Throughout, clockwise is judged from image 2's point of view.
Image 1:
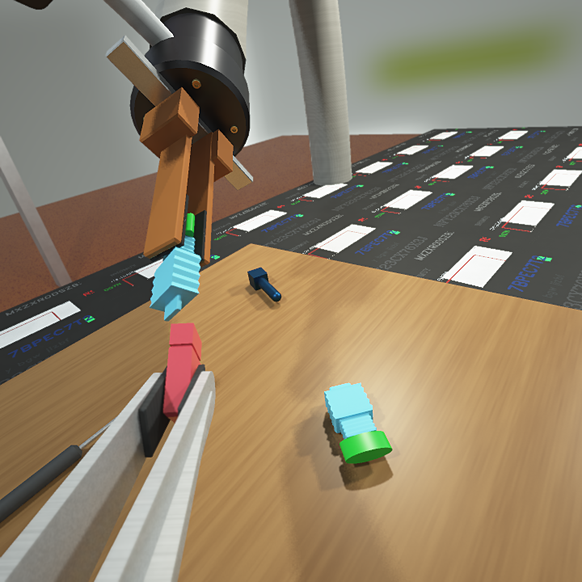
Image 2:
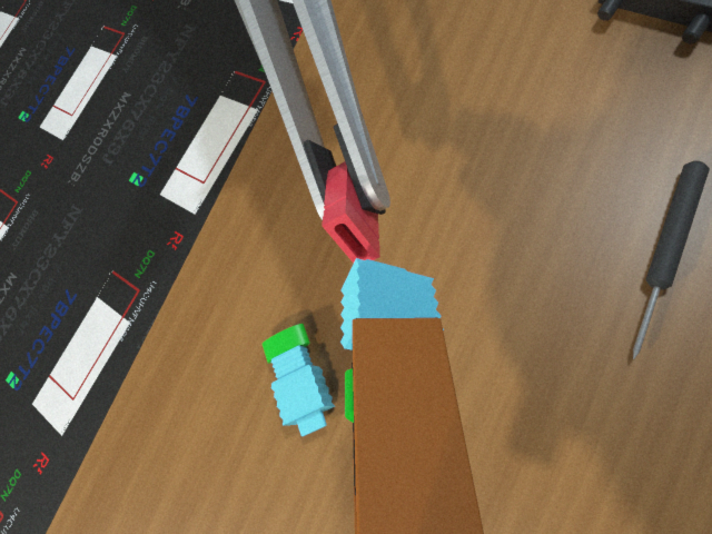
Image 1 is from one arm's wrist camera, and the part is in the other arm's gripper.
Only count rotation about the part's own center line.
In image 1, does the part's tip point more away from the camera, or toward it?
toward

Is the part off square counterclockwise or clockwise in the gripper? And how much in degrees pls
clockwise, 19°
